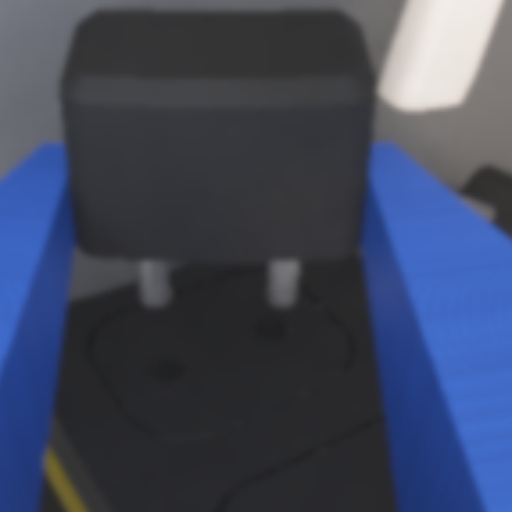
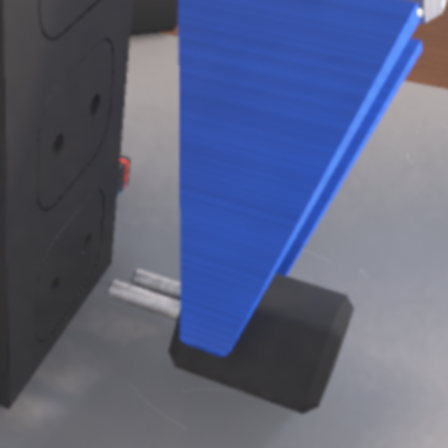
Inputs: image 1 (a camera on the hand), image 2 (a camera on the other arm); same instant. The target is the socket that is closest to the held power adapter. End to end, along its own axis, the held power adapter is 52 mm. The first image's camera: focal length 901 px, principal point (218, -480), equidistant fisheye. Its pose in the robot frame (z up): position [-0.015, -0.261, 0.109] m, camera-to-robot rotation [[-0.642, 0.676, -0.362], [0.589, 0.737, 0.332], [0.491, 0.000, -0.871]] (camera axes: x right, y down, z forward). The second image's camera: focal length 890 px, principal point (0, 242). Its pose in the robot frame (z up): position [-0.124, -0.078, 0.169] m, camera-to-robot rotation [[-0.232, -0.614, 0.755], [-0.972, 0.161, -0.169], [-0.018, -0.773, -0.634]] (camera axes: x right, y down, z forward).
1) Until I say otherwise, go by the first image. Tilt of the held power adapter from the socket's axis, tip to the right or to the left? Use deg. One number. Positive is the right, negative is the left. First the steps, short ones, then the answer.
Tip at (218, 300)
50 mm back along its center line: (218, 53)
If it were straight, that would be at (218, 53)
The difference has a component of 0.0 px to the right
At about 7.98 px/mm, that's 0.0 / 7.98 = 0.0 mm
Its back end leans asin(0.0 / 50) = 0° that way
Answer: 0

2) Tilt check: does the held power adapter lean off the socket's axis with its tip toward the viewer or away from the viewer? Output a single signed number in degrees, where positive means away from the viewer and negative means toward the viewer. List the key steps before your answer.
Tip at (218, 300)
50 mm back along its center line: (218, 53)
If it were straight, that would be at (218, 53)
The difference has a component of 0.0 px toward the viewer
At about 4.19 px/mm, that's 0.0 / 4.19 = 0.0 mm
Its back end leans asin(0.0 / 50) = 0° that way
Answer: 0

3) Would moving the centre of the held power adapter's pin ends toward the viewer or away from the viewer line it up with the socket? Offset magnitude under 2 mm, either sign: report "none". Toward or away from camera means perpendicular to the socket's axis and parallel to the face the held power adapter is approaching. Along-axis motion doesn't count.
none

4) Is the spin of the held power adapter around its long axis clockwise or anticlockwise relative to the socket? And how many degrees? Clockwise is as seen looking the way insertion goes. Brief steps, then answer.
Across its tip, its midline runs from (141, 298) to (295, 298)
Matched to the socket, that would run from (148, 324) to (283, 274)
So it's rolled about 29° clockwise
Answer: clockwise, 29°
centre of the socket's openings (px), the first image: (220, 349)
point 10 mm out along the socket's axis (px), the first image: (220, 314)
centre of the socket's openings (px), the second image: (71, 264)
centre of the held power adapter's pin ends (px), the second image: (122, 282)
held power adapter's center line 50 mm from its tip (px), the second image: (330, 352)
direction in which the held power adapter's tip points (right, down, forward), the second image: [-0.87, -0.30, 0.39]
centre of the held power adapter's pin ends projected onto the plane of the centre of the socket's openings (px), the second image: (71, 264)
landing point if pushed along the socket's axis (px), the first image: (218, 349)
